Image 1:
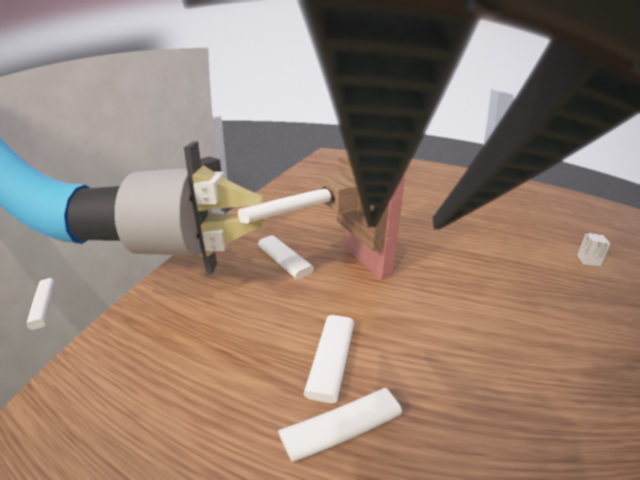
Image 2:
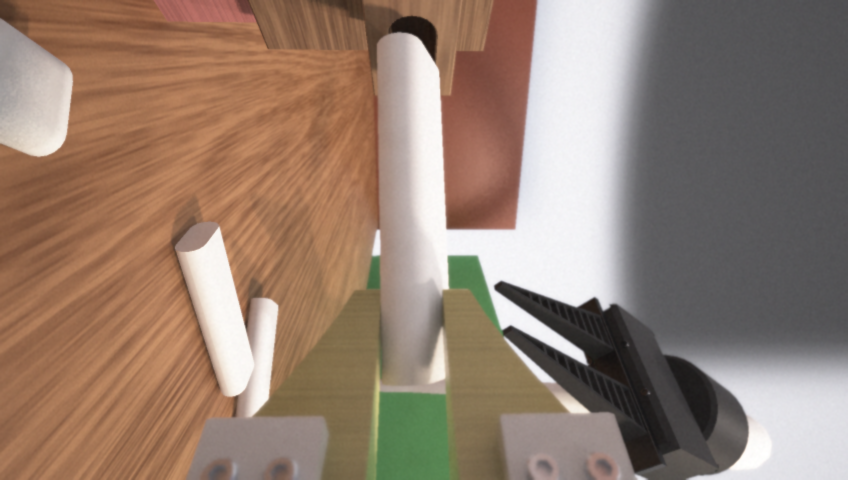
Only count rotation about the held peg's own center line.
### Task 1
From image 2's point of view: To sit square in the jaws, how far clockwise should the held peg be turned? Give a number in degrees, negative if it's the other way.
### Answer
22
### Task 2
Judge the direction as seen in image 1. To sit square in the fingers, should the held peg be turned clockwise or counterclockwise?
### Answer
clockwise
